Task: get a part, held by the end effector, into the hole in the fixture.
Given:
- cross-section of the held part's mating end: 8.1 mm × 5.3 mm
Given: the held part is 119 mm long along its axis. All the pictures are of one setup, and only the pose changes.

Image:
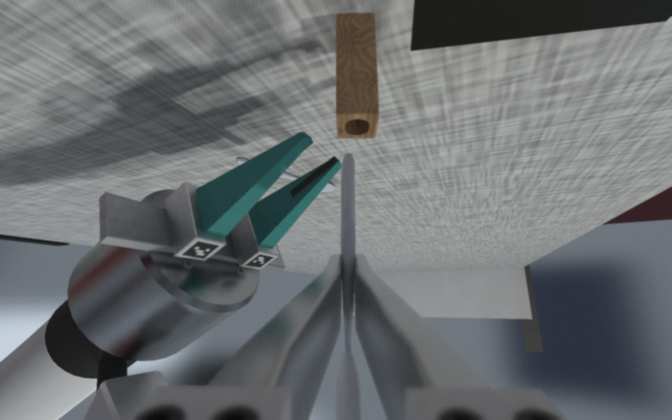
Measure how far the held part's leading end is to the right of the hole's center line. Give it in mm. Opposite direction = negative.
-4.1
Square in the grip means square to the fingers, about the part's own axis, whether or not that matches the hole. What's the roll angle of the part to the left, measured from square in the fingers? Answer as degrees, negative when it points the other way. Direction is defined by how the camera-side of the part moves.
-16
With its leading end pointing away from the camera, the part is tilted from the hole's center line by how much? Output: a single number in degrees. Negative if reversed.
3
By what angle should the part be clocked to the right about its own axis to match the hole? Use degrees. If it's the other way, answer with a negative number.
-16
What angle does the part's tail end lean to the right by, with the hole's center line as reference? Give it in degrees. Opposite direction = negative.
-1
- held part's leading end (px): (348, 155)
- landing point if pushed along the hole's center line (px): (347, 131)
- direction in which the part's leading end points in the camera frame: [0.01, -0.95, 0.30]
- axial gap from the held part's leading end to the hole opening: 12.0 mm

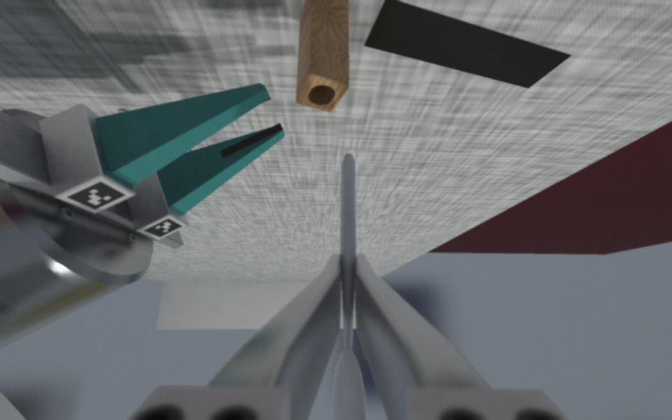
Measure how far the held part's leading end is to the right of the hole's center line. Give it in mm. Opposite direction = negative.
11.7
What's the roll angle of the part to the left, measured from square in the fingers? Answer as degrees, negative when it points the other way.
-23
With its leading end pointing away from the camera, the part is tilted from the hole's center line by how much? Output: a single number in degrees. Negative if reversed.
0
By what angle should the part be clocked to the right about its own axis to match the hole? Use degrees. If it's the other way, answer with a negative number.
3
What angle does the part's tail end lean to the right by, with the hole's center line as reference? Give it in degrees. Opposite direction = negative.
0
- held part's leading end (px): (348, 155)
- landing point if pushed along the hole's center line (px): (347, 108)
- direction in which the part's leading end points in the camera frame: [0.01, -0.95, 0.30]
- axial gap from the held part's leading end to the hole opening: 24.4 mm

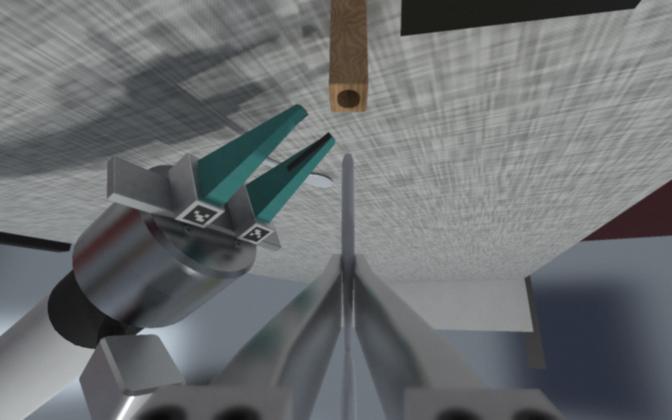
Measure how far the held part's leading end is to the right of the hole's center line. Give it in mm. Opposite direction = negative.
-0.2
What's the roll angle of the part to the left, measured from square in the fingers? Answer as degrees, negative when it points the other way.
0
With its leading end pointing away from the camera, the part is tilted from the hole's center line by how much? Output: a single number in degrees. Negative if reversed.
0
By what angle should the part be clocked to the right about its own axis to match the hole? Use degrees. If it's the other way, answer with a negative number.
0
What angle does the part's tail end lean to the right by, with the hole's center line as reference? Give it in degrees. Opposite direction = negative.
0
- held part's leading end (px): (348, 155)
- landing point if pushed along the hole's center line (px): (348, 96)
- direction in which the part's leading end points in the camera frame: [0.01, -0.95, 0.30]
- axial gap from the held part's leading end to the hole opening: 30.7 mm

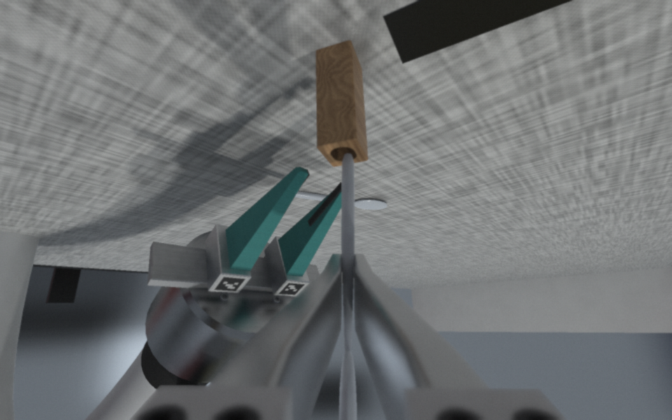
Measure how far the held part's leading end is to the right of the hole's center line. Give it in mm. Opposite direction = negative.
1.9
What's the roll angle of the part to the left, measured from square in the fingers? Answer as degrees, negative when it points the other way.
0
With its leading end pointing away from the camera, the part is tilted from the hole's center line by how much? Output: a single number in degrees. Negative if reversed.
0
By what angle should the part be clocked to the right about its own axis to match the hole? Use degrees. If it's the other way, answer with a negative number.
-17
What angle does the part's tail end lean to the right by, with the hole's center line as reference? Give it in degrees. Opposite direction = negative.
-2
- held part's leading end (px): (348, 156)
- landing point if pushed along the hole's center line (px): (347, 153)
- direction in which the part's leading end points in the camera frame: [0.01, -0.95, 0.31]
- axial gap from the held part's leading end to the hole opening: 1.1 mm

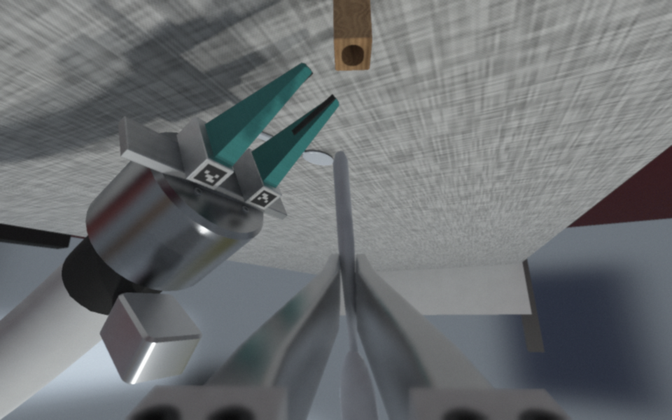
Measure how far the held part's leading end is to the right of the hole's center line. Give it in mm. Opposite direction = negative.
-7.1
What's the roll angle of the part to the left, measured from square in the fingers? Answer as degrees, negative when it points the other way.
-26
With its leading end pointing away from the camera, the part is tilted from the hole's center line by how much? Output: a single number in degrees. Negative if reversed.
-3
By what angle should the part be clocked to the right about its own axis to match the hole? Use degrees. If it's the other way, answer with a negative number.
-25
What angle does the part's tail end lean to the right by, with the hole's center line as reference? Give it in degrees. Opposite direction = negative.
3
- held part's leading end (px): (339, 153)
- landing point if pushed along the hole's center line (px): (337, 51)
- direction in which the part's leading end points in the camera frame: [-0.07, -0.97, 0.24]
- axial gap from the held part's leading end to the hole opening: 53.4 mm
